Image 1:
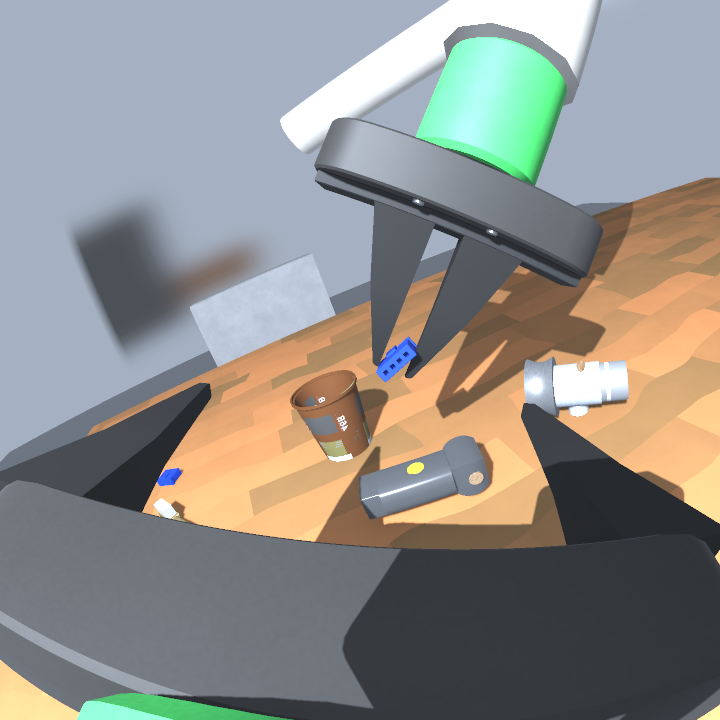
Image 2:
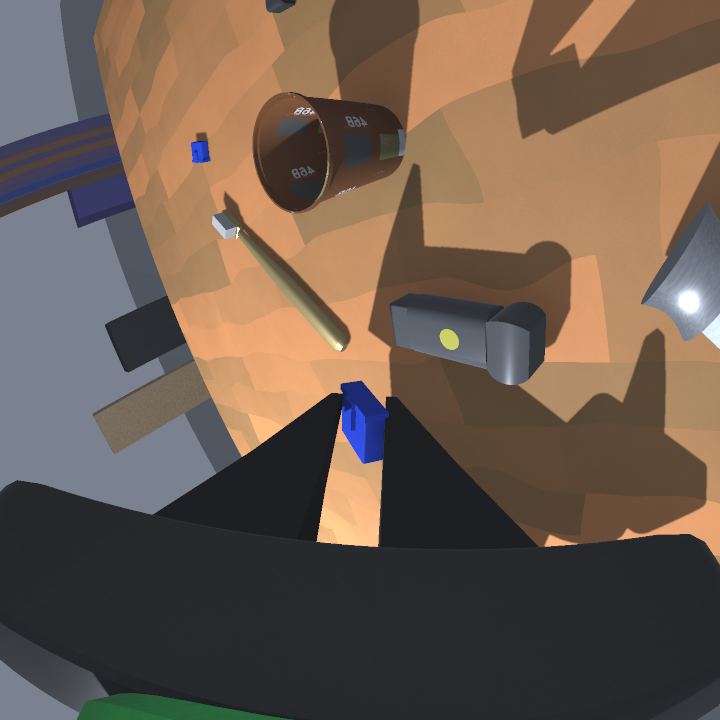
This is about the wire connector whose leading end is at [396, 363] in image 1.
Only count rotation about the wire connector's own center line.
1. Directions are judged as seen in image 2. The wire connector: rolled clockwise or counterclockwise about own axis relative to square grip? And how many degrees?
counterclockwise, 25°
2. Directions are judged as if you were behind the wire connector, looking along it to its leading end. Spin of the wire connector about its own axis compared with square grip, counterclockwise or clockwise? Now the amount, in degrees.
counterclockwise, 25°
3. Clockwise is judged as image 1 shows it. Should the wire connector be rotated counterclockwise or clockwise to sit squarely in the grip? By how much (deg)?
counterclockwise, 25°
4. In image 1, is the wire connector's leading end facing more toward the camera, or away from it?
toward
